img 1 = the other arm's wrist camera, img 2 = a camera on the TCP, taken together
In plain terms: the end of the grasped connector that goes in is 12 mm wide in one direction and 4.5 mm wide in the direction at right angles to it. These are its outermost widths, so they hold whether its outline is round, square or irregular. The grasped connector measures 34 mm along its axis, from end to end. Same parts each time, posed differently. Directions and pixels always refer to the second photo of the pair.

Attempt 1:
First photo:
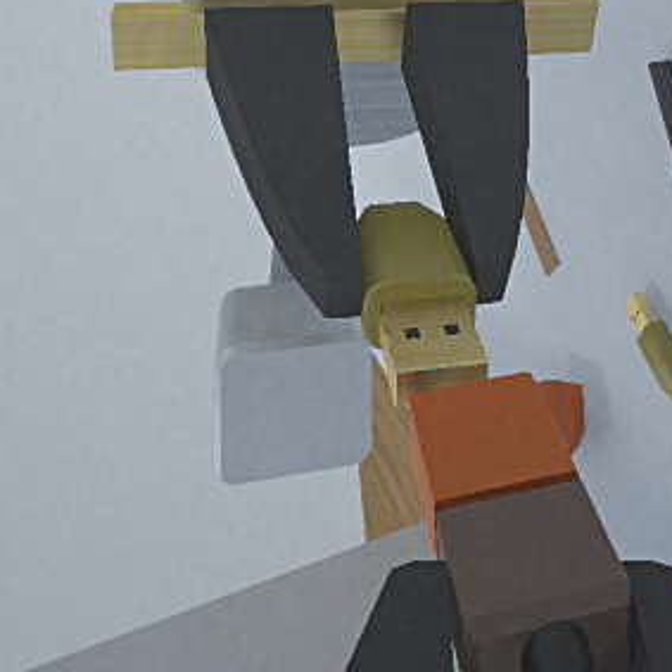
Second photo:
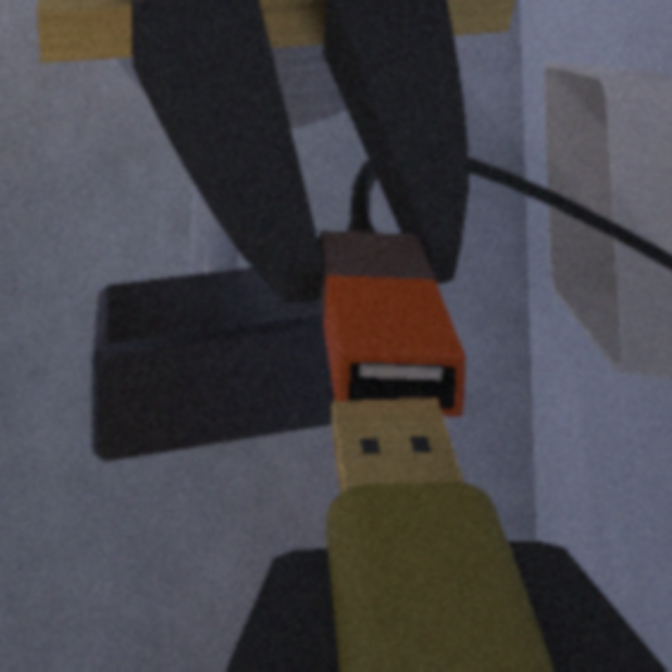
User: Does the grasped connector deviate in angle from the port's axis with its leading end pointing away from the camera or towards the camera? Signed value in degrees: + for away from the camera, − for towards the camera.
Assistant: 0
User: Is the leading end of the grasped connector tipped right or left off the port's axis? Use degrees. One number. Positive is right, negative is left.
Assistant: 0
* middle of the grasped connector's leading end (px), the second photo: (384, 418)

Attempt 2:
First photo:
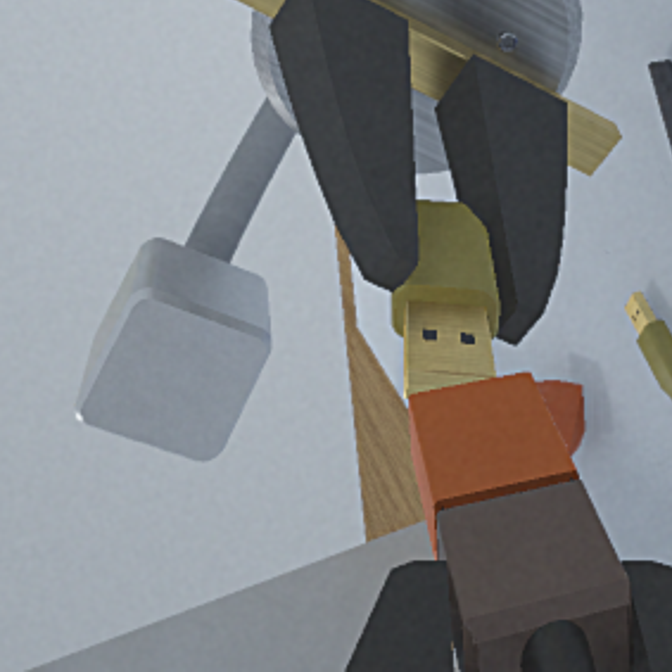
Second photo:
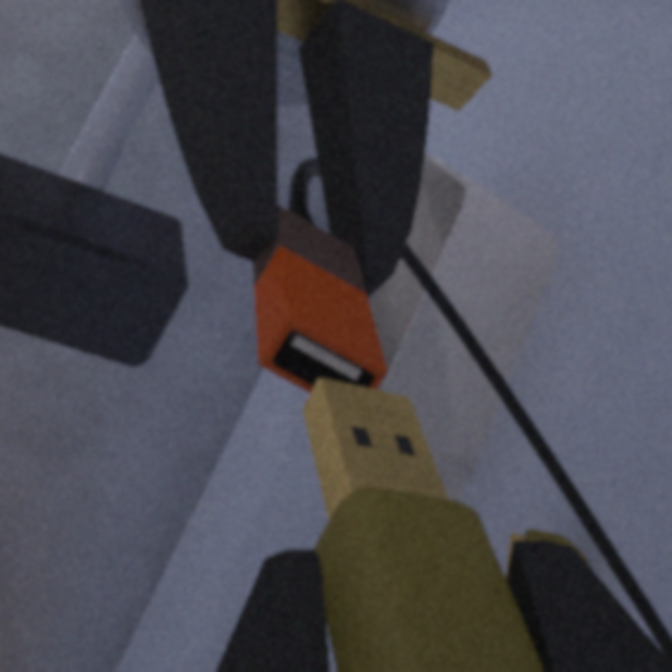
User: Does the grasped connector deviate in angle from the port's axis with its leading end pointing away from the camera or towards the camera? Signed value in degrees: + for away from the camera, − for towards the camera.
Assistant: -11
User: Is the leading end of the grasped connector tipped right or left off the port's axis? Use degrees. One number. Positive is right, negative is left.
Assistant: -6
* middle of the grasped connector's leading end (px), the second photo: (356, 401)
